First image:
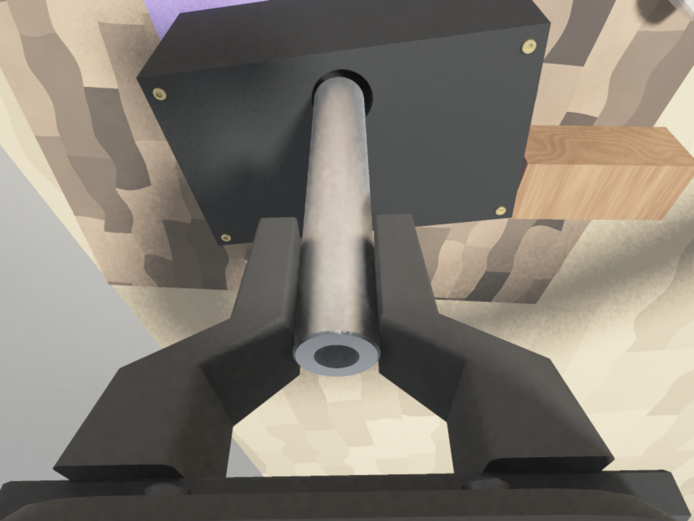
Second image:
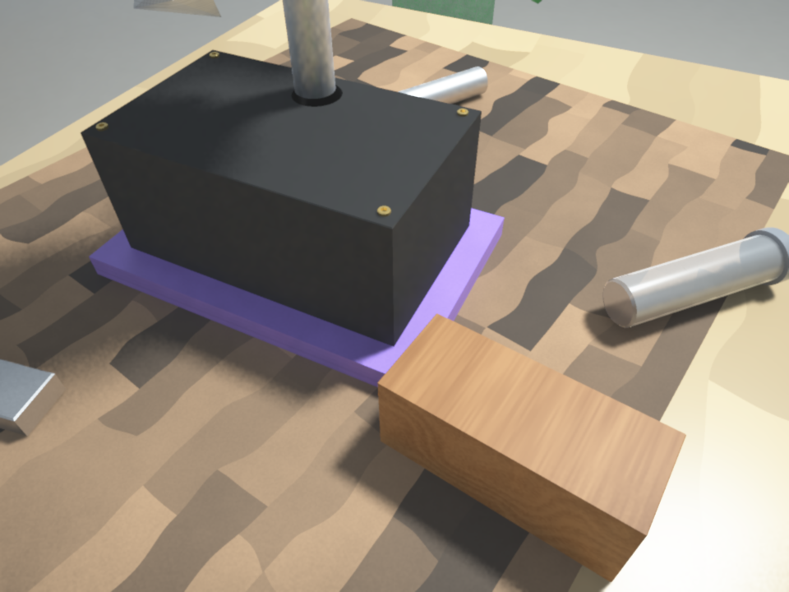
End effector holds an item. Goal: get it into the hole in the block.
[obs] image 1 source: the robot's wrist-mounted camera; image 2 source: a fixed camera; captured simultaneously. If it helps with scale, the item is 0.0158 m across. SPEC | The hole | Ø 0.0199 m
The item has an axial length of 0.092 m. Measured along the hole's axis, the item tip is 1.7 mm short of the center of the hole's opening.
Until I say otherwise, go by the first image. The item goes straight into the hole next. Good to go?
Yes. It's lined up and straight, so push it straight in.
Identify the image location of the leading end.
(339, 101)
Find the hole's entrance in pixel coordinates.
(342, 99)
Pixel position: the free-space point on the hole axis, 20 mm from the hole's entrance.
(342, 133)
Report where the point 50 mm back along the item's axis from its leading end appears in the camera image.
(338, 203)
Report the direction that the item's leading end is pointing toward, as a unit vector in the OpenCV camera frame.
[-0.01, -0.74, 0.67]
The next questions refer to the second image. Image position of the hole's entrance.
(317, 93)
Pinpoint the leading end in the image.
(315, 88)
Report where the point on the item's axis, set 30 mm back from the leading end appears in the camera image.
(306, 7)
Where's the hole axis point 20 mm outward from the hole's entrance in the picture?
(311, 42)
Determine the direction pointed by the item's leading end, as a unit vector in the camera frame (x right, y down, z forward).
[0.01, 0.69, 0.72]
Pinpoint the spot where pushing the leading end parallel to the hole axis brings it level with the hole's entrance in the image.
(315, 92)
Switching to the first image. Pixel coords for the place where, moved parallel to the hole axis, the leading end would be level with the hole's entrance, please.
(339, 98)
